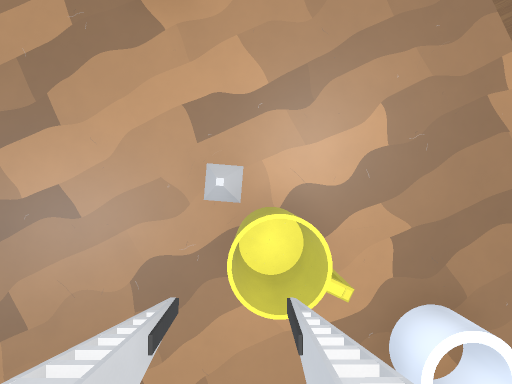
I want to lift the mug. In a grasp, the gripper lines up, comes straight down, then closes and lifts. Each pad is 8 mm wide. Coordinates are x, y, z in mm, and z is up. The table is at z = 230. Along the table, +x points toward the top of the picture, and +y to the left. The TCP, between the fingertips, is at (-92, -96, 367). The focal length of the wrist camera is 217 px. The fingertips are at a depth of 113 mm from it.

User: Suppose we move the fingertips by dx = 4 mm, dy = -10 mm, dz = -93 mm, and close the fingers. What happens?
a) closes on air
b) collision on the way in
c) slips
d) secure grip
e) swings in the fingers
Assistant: d
